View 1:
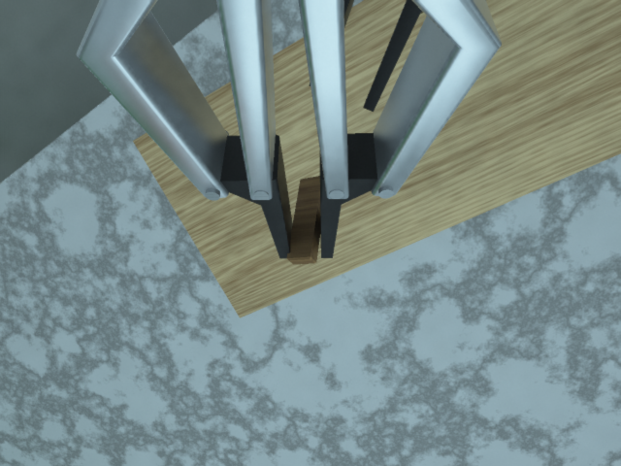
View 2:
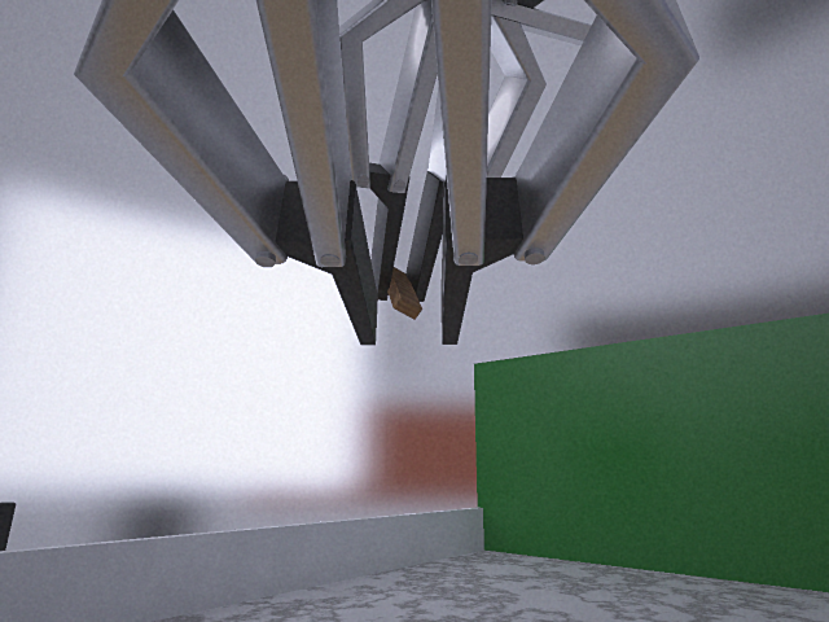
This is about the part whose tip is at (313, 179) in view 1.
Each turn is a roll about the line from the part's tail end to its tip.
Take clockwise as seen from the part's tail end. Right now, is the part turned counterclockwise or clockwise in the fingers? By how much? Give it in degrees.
24.1 degrees counterclockwise
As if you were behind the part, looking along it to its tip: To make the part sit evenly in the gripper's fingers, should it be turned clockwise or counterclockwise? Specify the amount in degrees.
24.1 degrees clockwise
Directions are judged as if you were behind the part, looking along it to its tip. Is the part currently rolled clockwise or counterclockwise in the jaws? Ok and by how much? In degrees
24.1 degrees counterclockwise
